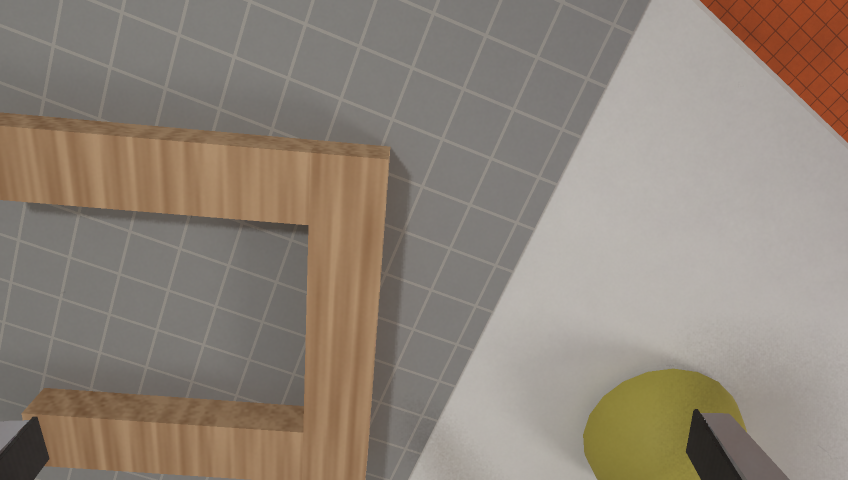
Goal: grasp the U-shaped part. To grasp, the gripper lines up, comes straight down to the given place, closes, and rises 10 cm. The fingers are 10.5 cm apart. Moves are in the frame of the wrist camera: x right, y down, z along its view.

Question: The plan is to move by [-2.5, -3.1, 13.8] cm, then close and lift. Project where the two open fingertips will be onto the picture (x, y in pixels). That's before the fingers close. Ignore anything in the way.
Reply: [191, 243] and [472, 240]

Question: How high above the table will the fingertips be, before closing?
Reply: 0.4 cm

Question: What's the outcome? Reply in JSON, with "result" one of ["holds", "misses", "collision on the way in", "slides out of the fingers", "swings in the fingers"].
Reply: {"result": "holds"}
